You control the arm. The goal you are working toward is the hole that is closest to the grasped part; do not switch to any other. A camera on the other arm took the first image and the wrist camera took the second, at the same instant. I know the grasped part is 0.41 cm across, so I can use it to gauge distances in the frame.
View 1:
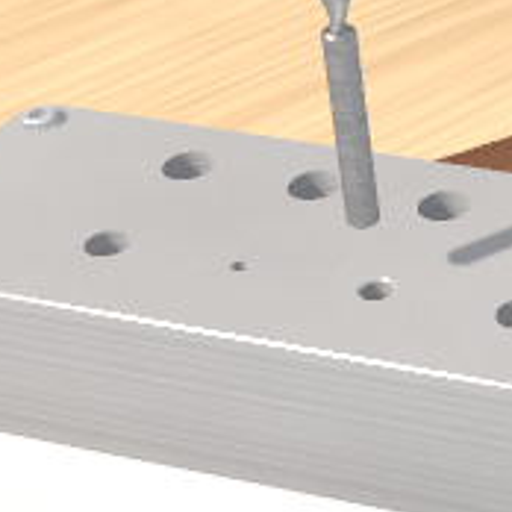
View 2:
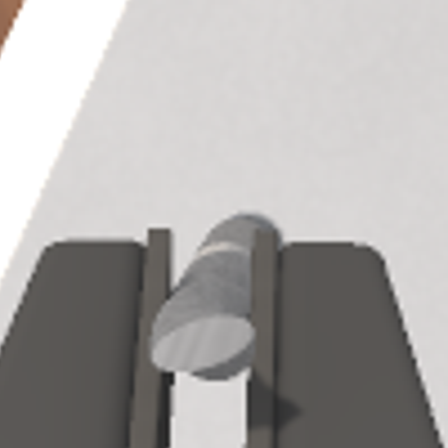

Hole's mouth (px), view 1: (376, 289)
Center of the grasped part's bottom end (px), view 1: (363, 221)
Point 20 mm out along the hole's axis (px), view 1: (352, 158)
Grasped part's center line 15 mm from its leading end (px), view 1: (349, 116)
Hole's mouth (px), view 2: (249, 250)
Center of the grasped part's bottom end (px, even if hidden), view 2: (237, 252)
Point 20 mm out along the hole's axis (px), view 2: (225, 257)
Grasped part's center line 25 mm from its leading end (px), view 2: (226, 282)
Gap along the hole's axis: 10.6 mm
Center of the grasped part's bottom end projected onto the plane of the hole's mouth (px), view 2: (249, 249)
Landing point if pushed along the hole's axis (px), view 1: (376, 289)
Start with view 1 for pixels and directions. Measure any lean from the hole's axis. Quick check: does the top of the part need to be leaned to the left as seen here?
Yes.
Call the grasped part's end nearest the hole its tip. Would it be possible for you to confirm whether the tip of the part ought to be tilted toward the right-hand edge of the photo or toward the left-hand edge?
It ought to be tilted toward the right-hand edge.
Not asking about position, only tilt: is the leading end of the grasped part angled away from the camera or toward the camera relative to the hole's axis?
Toward
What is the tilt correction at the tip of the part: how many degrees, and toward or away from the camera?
3° away from the camera
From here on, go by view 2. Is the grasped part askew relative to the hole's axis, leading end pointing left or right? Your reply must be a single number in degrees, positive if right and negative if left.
-3
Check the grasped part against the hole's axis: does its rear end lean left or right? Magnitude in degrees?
3 degrees right
